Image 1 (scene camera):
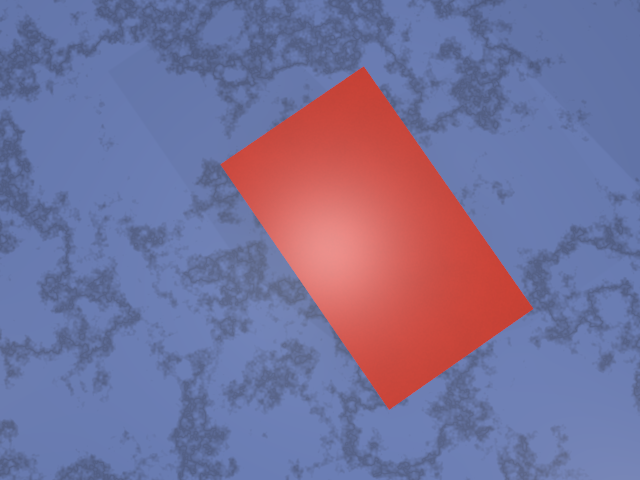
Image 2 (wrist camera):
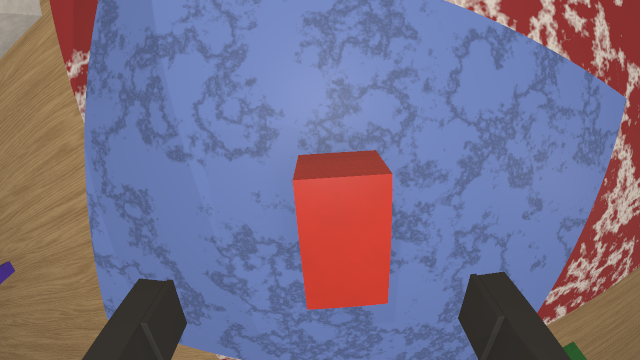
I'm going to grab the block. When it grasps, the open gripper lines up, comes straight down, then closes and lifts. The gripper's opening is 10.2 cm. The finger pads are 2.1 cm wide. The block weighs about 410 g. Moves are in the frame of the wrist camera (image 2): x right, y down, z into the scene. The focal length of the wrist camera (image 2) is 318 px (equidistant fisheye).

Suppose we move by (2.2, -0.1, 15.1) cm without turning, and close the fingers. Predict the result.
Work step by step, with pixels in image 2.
Open fingertips: (285, 233) and (409, 229)
Their height above the table: 3.1 cm
Way in: clear.
The fingers overlap it by 3.2 cm from their tips.
Width at the pads: 6.5 cm
Once gripped, the pads press on it head-on.
Weight: about 410 g
Center of mass: (342, 229), 0.3 cm horizontally from the middle of where it's gripped
The pads can hold that.
Answer: It's held firmly, and lifts cleanly.
